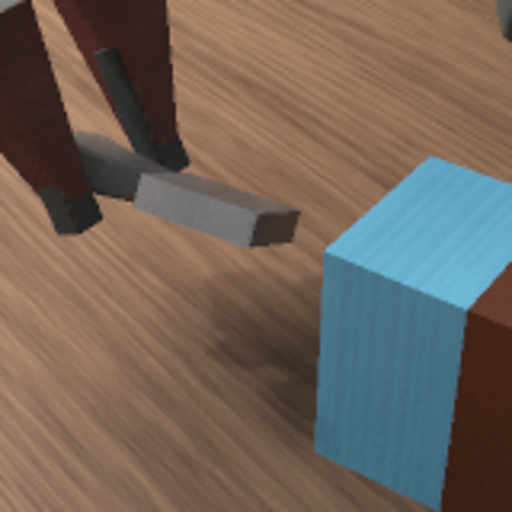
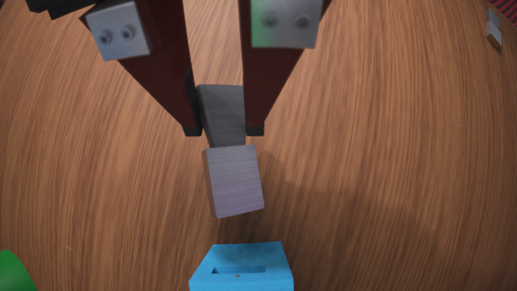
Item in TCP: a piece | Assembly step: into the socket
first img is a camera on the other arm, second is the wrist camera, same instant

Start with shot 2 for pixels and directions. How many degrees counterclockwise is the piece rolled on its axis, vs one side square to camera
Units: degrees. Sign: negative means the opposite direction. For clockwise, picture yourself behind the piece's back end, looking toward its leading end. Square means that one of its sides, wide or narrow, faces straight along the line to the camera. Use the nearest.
23

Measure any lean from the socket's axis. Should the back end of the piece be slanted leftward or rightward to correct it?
It should be slanted rightward.

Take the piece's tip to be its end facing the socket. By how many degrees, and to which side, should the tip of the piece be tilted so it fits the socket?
5° to the left

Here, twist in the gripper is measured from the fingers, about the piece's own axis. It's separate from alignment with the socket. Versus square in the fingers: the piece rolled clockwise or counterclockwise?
counterclockwise

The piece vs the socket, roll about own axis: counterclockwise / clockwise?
counterclockwise

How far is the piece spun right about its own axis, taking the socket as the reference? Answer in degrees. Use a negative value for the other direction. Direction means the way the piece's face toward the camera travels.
30

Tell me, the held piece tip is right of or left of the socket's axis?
right

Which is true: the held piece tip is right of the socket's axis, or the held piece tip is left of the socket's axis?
right

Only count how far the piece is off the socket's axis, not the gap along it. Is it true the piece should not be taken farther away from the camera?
Yes

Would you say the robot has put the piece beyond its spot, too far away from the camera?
Yes
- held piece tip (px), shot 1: (275,228)
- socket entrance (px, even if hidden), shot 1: (373,255)
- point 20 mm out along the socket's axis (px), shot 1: (293,222)
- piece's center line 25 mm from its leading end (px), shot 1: (180,195)
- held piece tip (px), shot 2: (238,212)
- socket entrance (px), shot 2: (238,269)
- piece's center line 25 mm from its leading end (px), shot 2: (229,157)
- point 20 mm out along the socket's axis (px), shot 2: (235,227)
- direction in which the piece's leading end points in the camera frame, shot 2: [0.16, 0.98, -0.12]
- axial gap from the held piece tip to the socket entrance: 26 mm
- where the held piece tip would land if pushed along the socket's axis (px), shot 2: (242,265)
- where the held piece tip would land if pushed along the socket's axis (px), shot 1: (375,270)

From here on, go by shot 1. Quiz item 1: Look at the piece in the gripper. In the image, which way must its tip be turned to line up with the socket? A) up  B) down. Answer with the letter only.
B
